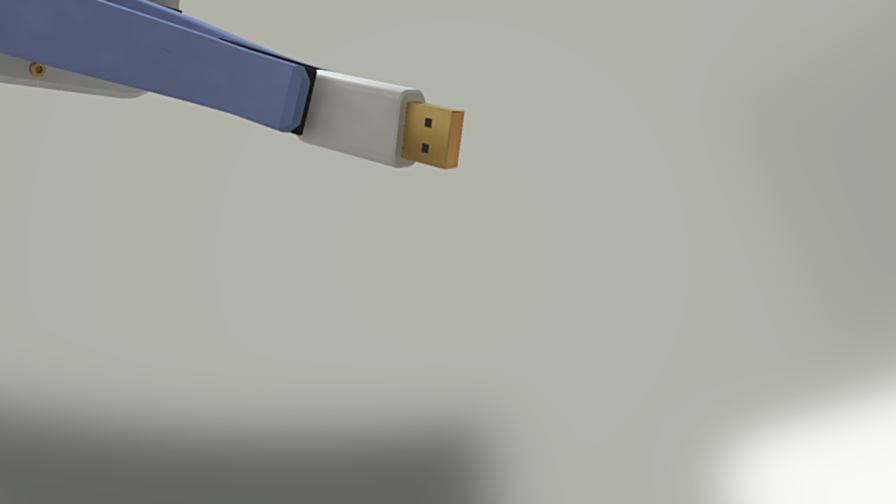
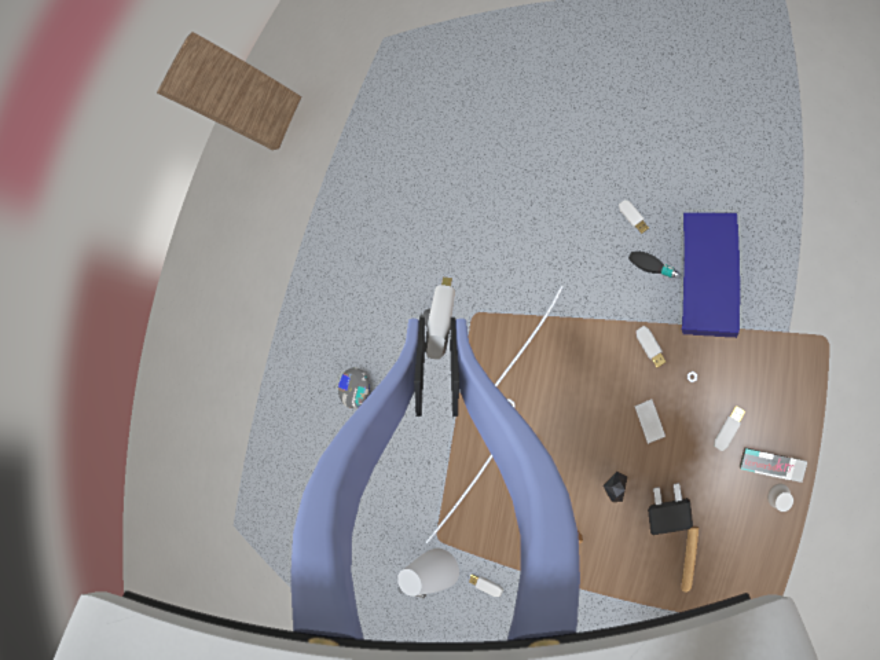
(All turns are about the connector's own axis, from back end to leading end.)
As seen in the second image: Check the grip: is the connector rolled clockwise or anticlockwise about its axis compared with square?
Clockwise
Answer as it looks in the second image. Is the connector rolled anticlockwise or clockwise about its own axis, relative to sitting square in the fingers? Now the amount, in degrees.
7 deg clockwise
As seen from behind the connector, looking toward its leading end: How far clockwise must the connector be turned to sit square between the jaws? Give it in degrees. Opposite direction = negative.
-7
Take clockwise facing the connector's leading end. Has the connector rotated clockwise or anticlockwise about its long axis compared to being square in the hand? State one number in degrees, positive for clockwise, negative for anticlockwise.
-7
